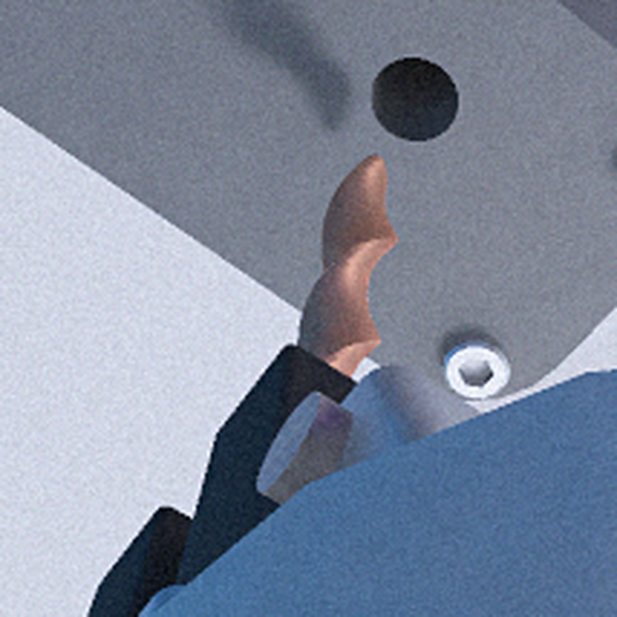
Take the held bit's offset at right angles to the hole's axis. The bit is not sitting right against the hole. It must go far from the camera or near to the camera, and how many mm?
Near to the camera, by 4.5 mm.

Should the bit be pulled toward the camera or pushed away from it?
pulled

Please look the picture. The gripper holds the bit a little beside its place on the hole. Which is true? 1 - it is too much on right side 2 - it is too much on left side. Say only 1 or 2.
2

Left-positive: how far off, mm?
2.2 mm

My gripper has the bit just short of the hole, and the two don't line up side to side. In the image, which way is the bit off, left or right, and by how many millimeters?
Left, 2.2 mm
